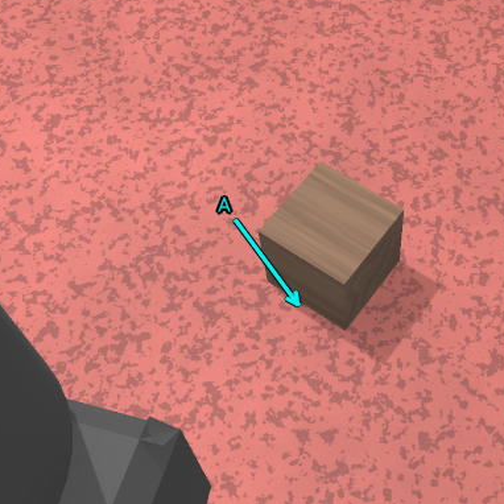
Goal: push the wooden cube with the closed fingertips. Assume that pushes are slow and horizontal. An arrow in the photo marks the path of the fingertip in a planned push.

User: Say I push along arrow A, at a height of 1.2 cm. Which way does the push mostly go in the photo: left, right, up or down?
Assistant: down

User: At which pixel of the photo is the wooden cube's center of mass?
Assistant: (332, 246)

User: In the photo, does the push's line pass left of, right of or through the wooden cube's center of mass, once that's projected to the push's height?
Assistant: Left of it

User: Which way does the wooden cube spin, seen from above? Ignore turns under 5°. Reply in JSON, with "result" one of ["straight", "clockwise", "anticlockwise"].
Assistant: {"result": "anticlockwise"}
